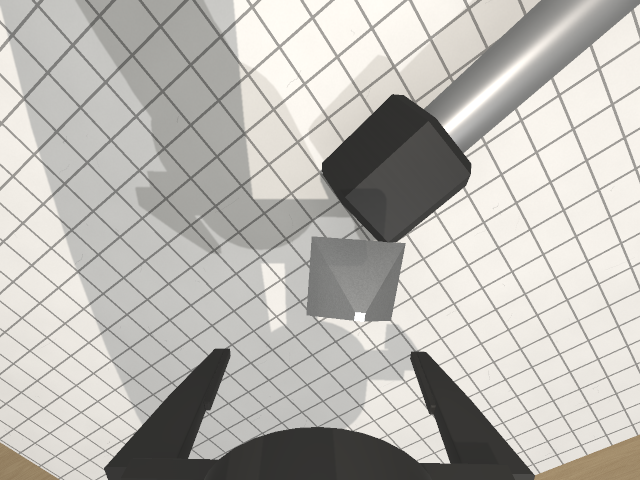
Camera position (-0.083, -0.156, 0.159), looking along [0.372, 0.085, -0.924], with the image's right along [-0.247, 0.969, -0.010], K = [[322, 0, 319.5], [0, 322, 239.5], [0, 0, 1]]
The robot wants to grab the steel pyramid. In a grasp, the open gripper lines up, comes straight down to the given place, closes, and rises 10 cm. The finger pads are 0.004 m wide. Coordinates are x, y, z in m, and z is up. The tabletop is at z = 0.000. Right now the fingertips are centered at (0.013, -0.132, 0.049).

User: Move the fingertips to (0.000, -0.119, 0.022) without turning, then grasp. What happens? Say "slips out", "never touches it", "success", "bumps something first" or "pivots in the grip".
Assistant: slips out
